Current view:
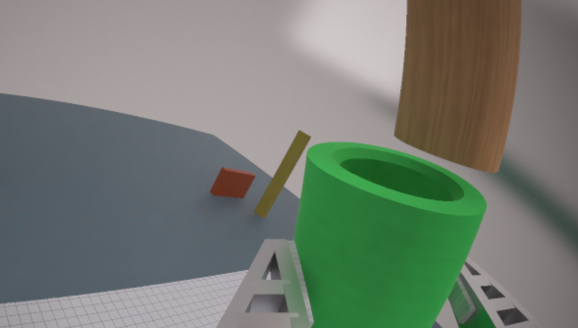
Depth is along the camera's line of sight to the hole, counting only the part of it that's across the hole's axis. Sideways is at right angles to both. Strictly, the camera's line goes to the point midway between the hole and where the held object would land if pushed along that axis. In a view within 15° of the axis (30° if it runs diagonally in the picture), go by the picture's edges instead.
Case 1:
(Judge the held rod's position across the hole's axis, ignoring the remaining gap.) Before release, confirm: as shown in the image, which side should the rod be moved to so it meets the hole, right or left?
Left
